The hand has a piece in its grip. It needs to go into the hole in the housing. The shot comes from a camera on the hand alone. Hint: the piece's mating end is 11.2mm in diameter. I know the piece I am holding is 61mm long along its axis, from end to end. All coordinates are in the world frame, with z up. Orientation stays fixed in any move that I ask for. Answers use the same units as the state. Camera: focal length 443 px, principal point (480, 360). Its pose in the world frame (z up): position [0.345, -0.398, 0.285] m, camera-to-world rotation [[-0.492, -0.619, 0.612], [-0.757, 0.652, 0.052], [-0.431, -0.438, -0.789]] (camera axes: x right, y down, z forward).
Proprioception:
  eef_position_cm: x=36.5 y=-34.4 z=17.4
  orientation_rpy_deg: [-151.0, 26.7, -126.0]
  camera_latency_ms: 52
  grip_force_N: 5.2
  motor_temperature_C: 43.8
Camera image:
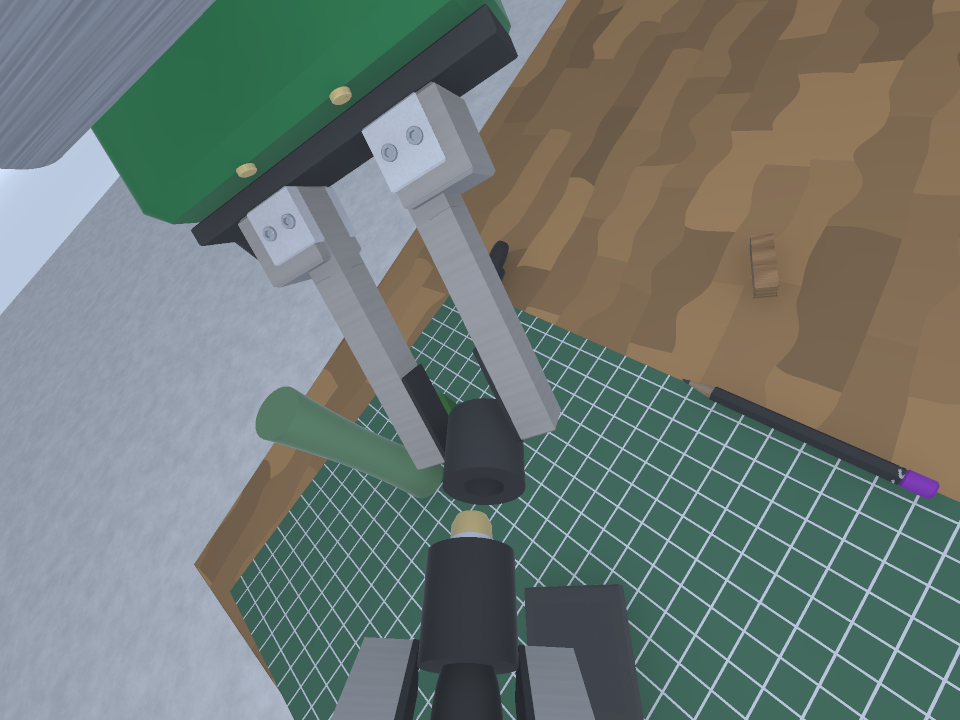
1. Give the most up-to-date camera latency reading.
52 ms

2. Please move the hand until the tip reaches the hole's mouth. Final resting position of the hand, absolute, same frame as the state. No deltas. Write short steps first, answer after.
Now at x=36.5 y=-34.4 z=17.4
Move by x=0.7 y=-0.6 z=-0.6
x: 36.5 + 0.7 = 37.2
y: -34.4 - 0.6 = -35.0
z: 17.4 - 0.6 = 16.8
Final answer: x=37.2 y=-35.0 z=16.8
